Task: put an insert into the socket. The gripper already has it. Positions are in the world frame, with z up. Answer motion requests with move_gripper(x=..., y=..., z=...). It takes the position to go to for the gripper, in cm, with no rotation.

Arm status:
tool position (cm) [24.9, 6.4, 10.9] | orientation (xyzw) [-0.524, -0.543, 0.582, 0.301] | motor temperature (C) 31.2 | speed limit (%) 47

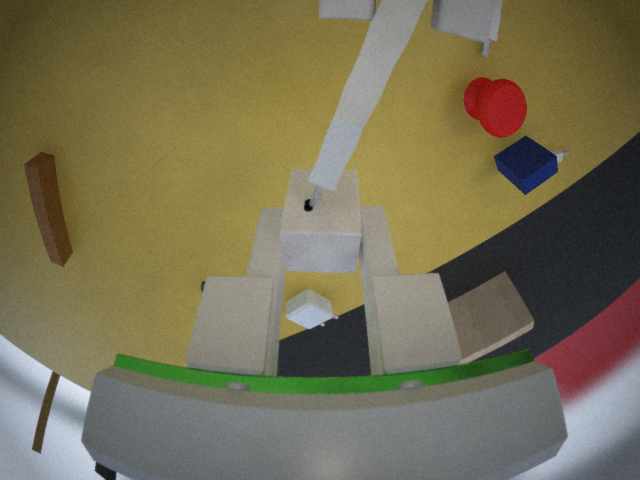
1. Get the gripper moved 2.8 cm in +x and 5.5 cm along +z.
move_gripper(x=27.7, y=6.4, z=16.4)
